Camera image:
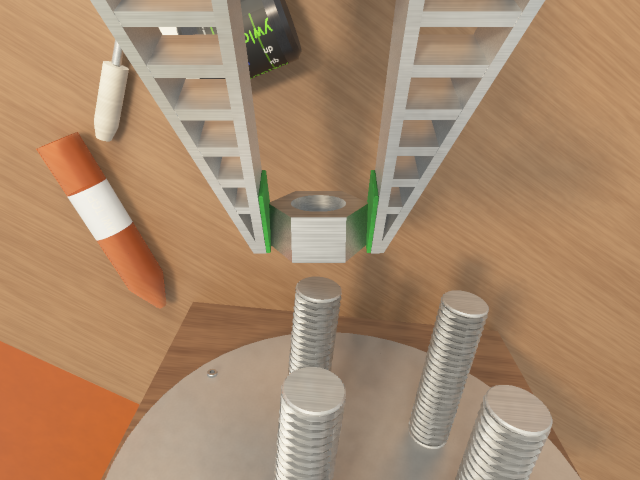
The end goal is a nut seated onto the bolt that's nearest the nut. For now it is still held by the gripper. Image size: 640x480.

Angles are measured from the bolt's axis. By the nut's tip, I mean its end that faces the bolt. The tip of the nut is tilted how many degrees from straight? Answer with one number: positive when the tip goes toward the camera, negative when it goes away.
+3°

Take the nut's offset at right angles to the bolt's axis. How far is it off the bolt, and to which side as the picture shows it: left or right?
1.6 mm to the left

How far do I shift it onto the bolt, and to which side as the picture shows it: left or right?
1.6 mm to the right

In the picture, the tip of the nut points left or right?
right

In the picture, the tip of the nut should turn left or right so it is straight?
left

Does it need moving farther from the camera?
Yes.

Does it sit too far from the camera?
No.

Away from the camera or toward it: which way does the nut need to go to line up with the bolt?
away
